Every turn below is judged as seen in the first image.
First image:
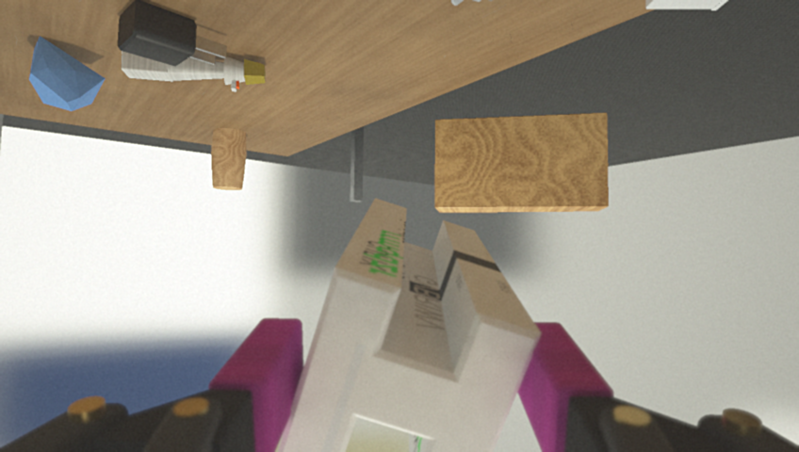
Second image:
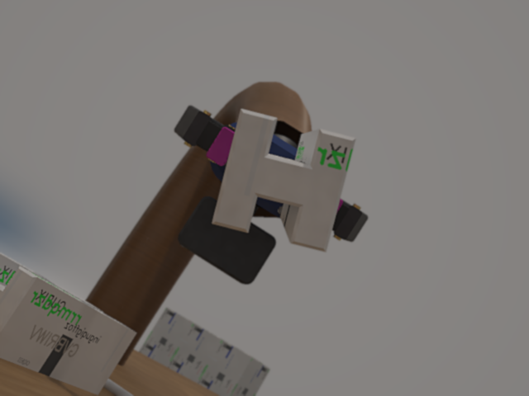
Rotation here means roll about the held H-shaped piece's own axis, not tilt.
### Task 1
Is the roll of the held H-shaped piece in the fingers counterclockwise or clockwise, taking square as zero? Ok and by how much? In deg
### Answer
18° clockwise
